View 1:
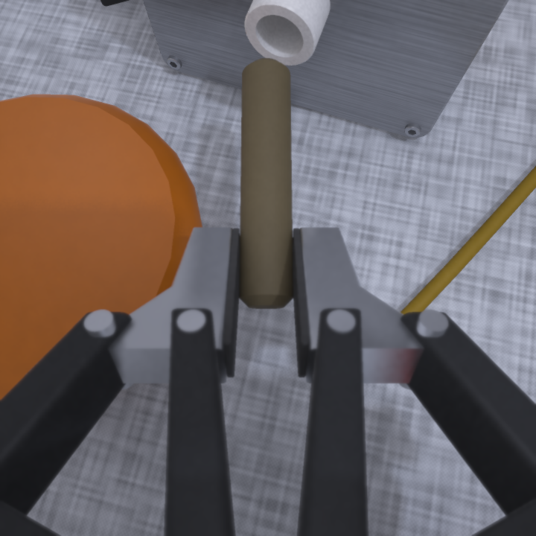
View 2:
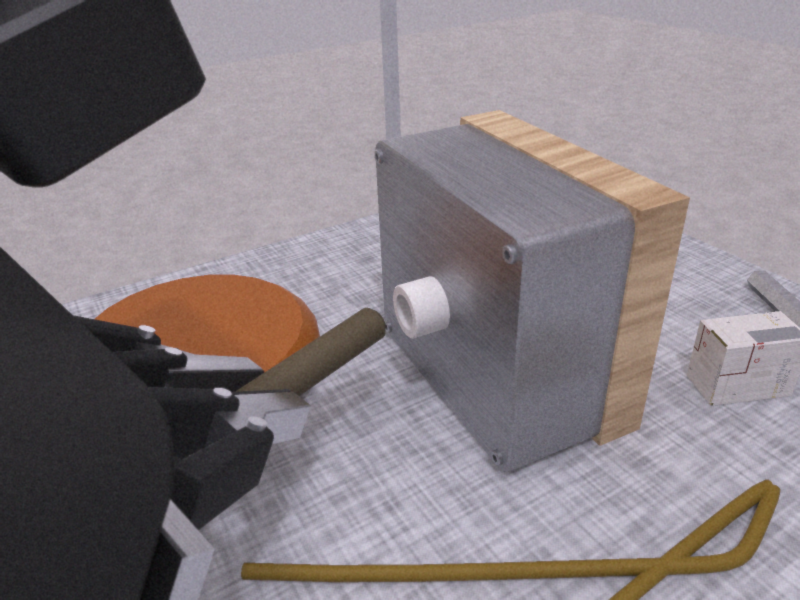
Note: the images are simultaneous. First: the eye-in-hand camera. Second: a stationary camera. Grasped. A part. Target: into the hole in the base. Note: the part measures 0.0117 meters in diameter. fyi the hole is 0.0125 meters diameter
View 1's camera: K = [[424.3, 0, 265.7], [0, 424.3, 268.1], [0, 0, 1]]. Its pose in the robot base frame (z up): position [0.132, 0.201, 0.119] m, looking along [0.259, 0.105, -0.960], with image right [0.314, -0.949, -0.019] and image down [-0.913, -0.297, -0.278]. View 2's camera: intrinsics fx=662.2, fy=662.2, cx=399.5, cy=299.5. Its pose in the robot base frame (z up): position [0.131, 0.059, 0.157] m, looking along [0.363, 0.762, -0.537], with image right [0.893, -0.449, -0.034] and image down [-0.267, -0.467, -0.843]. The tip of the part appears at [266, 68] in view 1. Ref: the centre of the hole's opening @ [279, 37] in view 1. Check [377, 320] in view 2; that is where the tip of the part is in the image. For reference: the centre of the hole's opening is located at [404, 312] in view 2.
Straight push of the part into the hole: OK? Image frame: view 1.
Not yet. Tilt the part's rear end 20 deg left, pivoting on its tip. Then slide it straight in.
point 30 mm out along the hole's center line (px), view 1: [236, 137]
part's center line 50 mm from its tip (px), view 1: [266, 272]
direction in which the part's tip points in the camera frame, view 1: [0.00, -0.98, 0.20]
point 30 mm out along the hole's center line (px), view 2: [319, 337]
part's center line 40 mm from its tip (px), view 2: [280, 385]
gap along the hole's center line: 9.9 mm
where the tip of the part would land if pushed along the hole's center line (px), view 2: [404, 312]
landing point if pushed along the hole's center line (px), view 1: [279, 37]
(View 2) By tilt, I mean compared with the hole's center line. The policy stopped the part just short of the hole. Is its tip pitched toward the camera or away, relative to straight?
Its tip is pitched away from the camera.
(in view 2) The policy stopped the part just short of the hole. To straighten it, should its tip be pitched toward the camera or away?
Its tip should be pitched toward the camera.
